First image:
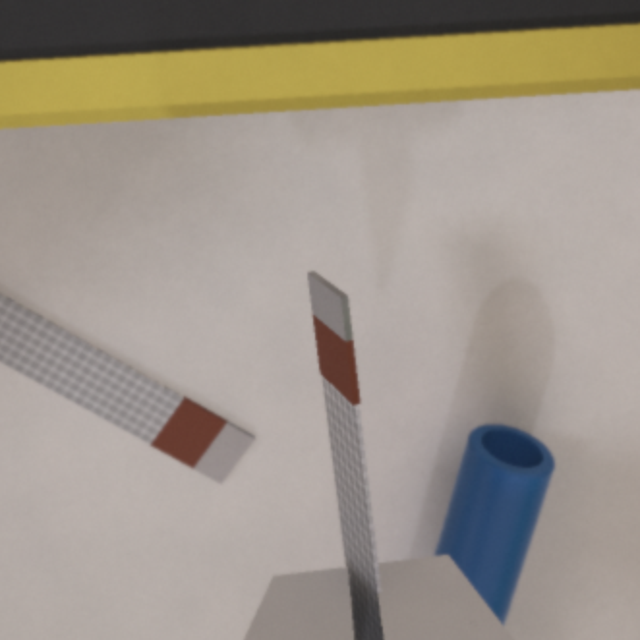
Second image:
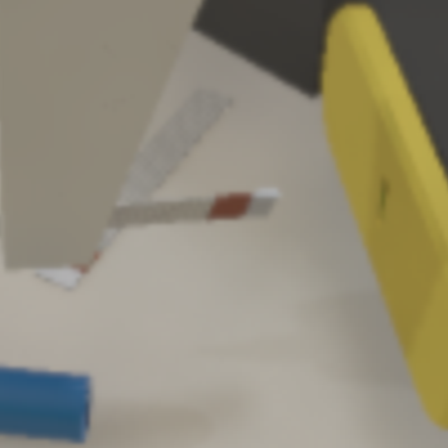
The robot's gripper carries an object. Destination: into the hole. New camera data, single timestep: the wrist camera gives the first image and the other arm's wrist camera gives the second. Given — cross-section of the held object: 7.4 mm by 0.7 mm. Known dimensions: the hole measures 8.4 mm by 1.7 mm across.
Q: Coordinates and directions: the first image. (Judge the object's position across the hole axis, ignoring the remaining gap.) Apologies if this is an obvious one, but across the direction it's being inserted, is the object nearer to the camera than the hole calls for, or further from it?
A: nearer
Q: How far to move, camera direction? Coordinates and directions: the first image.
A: 3.1 mm away from the camera.
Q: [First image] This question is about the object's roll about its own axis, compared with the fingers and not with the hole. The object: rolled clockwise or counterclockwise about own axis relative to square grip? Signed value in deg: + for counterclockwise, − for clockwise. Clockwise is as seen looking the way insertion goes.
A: -21
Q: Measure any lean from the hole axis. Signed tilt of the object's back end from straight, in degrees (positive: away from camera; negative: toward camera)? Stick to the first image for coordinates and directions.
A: -3°
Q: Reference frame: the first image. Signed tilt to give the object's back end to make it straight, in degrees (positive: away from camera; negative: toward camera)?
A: +3°
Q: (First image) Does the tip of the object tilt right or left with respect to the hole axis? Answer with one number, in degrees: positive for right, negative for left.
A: -3
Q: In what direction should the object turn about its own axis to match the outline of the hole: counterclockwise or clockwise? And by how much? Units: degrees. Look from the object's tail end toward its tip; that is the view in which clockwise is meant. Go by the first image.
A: 21° counterclockwise
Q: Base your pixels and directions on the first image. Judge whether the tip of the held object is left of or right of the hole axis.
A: Right
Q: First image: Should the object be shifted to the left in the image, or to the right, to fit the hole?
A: It should be shifted to the left.
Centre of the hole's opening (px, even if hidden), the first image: (297, 74)
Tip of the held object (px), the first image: (326, 283)
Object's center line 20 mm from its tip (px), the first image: (351, 487)
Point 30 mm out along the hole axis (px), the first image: (317, 387)
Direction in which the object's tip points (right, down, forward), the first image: [-0.11, -0.97, -0.23]
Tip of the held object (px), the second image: (273, 203)
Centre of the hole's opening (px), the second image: (382, 202)
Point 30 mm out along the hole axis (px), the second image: (193, 218)
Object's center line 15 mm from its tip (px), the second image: (177, 210)
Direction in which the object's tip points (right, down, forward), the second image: [0.94, -0.08, 0.35]
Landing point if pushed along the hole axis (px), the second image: (387, 193)
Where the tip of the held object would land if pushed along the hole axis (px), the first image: (315, 81)
